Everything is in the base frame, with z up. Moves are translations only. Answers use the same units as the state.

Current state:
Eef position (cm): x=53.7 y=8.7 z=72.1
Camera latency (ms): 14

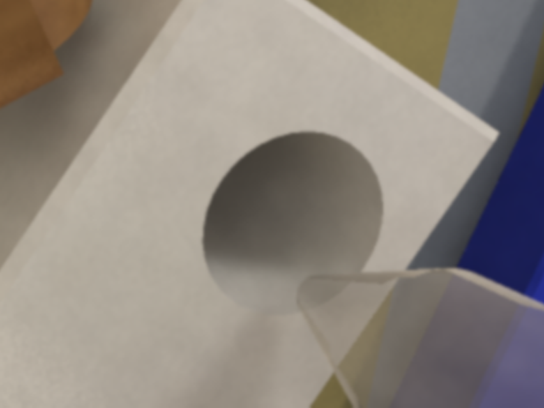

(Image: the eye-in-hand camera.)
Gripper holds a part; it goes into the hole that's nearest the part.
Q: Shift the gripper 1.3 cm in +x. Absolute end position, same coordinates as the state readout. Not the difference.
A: x=55.0 y=8.7 z=72.1
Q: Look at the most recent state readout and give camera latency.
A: 14 ms
